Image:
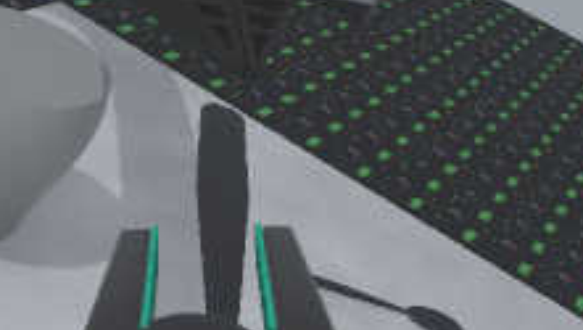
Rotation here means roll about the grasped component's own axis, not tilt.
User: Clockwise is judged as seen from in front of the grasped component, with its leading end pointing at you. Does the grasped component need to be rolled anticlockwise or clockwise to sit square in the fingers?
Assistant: Clockwise

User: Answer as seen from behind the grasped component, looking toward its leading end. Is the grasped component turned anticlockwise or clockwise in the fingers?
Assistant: Clockwise

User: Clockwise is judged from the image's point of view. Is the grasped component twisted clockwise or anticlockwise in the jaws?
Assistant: Clockwise

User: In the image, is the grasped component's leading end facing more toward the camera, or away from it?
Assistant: Away

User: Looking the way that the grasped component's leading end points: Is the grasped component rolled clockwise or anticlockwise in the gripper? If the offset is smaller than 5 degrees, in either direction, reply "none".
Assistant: Clockwise
